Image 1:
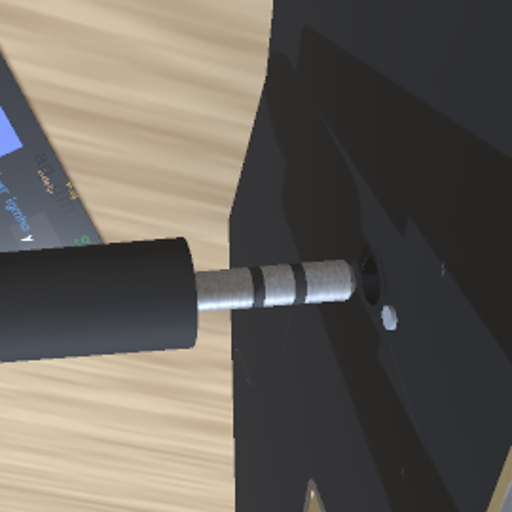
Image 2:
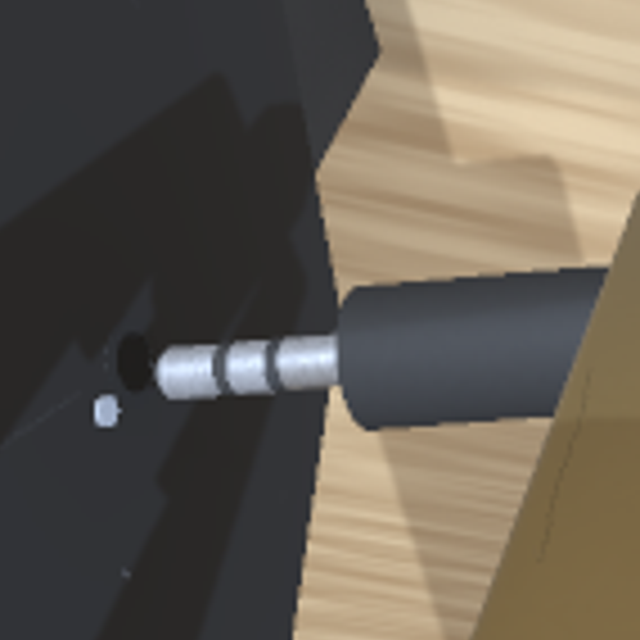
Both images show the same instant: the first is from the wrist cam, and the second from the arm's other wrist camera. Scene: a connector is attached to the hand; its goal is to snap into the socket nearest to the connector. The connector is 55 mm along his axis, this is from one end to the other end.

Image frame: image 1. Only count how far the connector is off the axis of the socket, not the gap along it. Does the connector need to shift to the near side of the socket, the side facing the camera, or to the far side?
far
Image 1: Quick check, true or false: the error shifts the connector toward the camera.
True
